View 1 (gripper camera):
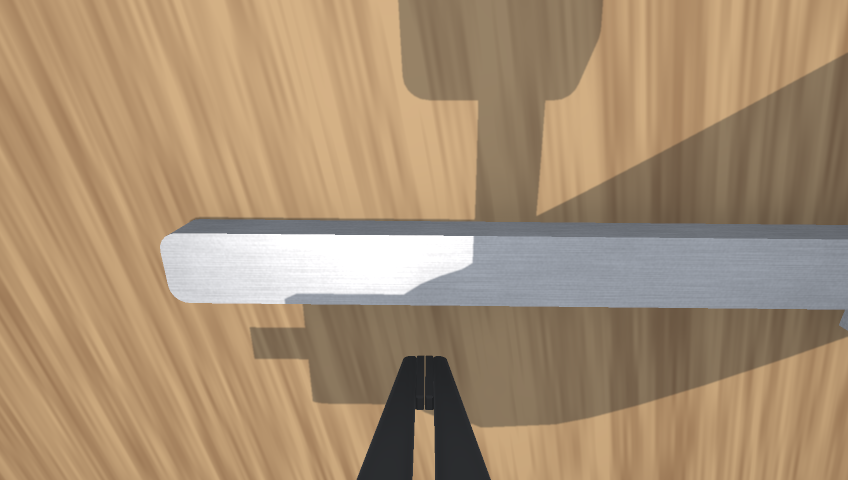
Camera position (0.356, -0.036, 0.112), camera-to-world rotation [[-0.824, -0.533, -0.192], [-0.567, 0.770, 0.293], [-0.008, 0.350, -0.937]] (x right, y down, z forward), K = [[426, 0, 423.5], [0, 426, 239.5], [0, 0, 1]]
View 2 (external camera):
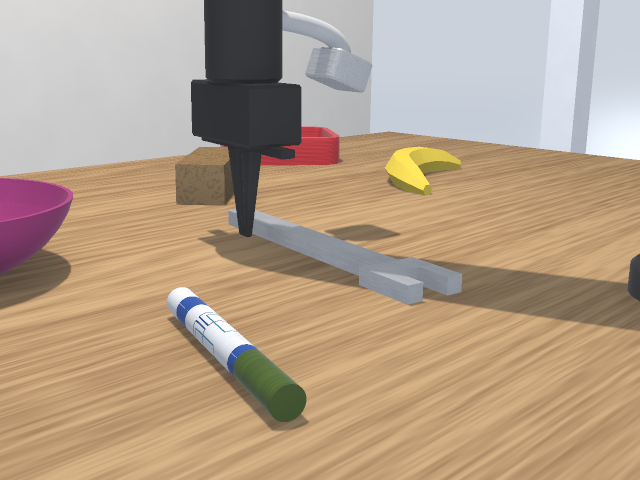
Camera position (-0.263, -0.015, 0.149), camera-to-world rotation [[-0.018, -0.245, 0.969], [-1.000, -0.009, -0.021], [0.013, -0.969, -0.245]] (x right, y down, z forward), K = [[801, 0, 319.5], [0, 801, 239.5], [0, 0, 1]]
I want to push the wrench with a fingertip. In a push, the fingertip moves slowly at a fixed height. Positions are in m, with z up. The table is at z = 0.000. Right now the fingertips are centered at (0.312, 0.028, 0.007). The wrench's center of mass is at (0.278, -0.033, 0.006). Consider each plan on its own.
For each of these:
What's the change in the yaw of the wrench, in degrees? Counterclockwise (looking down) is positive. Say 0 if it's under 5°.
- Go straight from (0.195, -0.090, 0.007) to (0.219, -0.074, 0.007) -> 0
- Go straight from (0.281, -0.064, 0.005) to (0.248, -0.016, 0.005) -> -19
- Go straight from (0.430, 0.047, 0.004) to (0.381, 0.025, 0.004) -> 0
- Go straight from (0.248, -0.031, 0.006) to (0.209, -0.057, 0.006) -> 0
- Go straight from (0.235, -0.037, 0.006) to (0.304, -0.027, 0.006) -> 0
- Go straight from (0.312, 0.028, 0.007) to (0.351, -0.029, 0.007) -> -22
